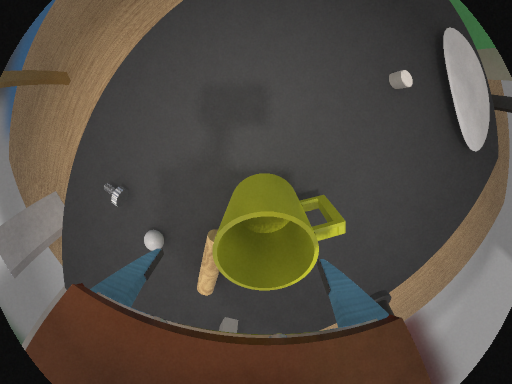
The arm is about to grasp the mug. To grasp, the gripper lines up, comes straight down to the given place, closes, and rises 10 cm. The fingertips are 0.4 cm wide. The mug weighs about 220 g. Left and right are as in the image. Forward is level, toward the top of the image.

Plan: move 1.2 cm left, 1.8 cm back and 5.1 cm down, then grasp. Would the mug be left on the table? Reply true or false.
false

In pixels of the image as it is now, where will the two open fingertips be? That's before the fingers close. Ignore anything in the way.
[182, 229] and [283, 235]

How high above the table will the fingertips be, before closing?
6.6 cm

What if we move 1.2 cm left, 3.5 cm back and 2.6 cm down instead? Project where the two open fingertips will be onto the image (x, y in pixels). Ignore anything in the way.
[176, 262] and [285, 271]

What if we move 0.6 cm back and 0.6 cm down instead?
[169, 252] and [313, 261]

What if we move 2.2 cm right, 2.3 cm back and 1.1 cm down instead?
[208, 270] and [336, 271]

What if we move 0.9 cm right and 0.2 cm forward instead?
[176, 250] and [333, 257]
